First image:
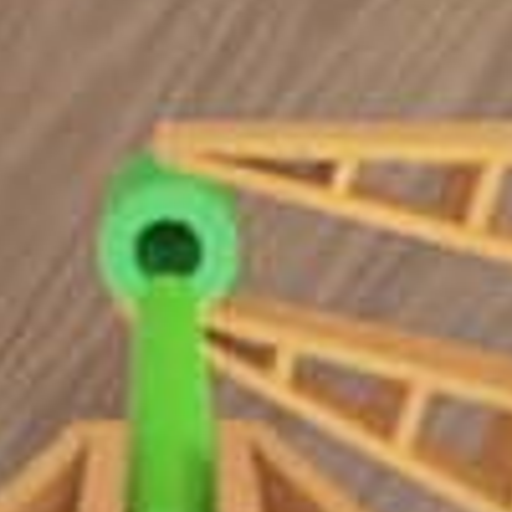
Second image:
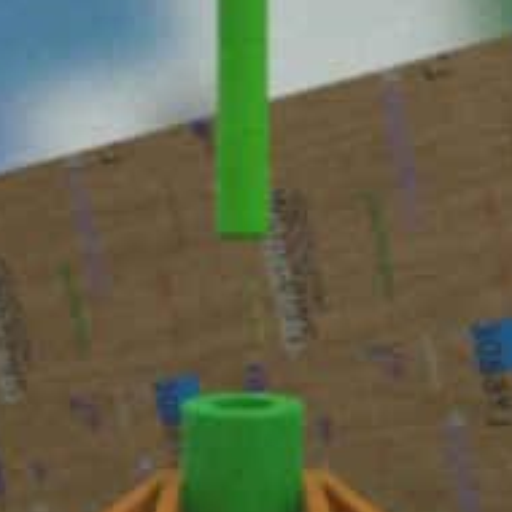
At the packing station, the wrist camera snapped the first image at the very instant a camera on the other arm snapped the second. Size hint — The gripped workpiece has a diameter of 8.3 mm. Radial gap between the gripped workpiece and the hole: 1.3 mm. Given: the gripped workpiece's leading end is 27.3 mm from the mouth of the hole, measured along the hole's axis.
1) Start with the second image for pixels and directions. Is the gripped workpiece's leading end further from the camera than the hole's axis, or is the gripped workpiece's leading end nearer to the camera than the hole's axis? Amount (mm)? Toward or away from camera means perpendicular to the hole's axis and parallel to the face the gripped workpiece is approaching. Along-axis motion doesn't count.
0.0 mm
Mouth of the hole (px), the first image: (167, 252)
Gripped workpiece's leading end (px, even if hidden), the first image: (168, 303)
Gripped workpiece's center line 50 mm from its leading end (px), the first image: (169, 440)
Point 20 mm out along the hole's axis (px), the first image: (168, 288)
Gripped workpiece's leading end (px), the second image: (242, 240)
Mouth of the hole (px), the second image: (242, 403)
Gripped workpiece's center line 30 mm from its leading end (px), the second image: (242, 50)
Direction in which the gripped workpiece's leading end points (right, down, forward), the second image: [0.00, 0.99, 0.13]
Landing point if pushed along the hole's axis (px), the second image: (242, 403)
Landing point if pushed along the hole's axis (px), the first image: (167, 252)
